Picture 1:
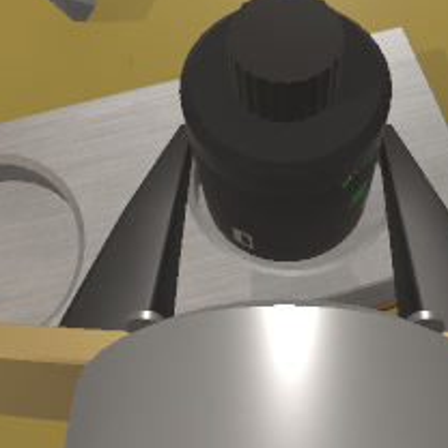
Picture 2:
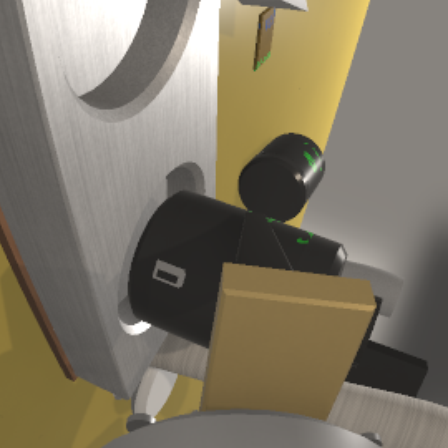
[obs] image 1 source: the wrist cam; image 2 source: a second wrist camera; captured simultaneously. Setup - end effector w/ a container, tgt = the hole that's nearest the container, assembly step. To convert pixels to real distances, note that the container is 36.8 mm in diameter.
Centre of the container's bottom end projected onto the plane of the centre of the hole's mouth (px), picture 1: (286, 188)
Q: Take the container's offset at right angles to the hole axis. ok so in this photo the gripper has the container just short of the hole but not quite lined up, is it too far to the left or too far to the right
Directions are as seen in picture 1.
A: too far to the left
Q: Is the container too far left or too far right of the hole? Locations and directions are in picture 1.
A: left
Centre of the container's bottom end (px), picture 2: (159, 253)
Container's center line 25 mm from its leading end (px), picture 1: (286, 136)
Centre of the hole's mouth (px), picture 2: (165, 249)
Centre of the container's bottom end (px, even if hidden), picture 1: (286, 188)
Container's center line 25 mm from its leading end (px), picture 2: (245, 286)
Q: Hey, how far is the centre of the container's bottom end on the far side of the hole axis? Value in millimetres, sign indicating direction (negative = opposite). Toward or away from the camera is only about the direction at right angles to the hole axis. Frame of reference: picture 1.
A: -4
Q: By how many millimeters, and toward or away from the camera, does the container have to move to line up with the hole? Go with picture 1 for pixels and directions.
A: 4 mm away from the camera.
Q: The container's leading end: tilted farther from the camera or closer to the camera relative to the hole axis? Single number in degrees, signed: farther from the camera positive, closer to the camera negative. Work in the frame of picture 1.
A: 0
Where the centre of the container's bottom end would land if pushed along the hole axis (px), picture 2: (158, 253)
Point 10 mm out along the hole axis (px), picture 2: (198, 262)
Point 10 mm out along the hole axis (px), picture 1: (293, 152)
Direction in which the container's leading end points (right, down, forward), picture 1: [0.00, 0.51, 0.86]
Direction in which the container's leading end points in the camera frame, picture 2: [-0.92, -0.34, 0.21]
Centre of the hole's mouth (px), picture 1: (292, 172)
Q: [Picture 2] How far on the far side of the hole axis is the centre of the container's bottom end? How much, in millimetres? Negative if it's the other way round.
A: -4
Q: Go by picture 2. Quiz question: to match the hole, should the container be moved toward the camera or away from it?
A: Away from it
